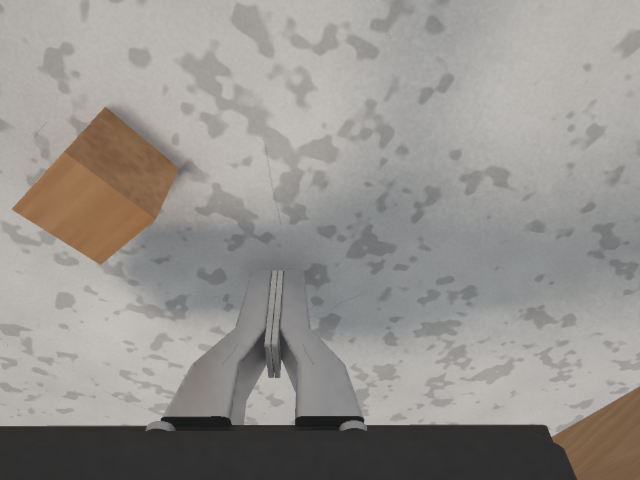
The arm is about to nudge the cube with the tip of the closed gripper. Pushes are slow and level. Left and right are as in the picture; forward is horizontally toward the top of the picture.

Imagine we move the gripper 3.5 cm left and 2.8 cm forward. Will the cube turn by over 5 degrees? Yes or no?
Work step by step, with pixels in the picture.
The push goes from (279, 287) to (125, 207).
In the picture, it goes mostly left.
The center of mass is at (102, 187). Projected to the push's height, it's at (109, 177).
The push's line passes below the center of mass.
Pushing left, below the center of mass, turns it clockwise.
Answer: Yes

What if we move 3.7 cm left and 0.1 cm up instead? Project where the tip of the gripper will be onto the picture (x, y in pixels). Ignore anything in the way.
(149, 289)
